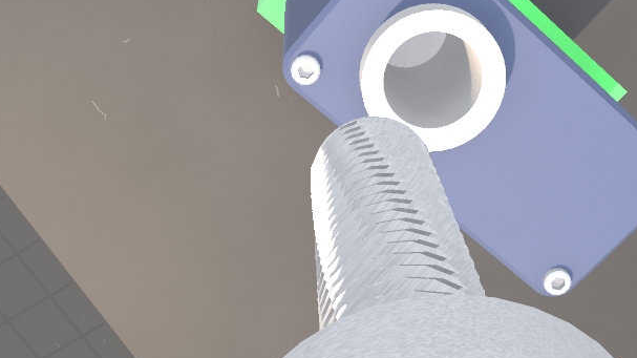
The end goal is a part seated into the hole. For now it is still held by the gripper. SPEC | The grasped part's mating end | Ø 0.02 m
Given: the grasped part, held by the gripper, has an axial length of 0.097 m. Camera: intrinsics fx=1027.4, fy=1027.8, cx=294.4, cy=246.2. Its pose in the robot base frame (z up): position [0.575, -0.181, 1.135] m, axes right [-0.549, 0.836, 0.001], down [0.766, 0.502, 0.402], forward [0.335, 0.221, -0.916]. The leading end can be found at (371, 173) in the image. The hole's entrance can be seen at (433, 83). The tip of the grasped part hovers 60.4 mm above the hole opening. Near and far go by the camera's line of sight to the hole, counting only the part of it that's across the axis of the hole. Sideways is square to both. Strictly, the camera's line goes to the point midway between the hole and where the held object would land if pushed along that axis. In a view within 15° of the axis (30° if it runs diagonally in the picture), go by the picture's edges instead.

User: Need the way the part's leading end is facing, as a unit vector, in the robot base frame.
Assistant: [0.00, 0.00, -1.00]

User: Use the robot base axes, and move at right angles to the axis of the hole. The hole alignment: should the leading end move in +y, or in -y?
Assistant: +y

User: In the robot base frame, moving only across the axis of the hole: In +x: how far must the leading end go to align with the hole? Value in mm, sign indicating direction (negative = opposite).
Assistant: -8.8

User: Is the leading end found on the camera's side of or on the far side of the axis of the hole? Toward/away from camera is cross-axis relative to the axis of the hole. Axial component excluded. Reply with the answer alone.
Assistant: Camera's side

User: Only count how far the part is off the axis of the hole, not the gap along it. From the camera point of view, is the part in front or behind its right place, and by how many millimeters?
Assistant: In front, 7.2 mm

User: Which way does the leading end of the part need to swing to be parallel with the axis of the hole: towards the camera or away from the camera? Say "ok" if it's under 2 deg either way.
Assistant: ok

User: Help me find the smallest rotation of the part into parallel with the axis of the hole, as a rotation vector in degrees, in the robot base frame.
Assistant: [0, 0, 0]

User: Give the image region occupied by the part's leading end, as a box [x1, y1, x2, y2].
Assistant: [315, 118, 427, 225]

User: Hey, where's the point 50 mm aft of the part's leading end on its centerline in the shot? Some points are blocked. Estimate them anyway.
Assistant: (402, 317)

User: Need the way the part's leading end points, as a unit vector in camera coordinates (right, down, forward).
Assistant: [0.00, -0.40, 0.92]

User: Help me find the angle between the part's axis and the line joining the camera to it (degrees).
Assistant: 20 deg

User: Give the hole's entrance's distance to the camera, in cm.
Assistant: 22.6 cm

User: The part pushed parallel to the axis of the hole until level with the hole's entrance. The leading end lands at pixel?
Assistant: (352, 78)

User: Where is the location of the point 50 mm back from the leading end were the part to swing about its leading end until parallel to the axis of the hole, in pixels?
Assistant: (402, 317)
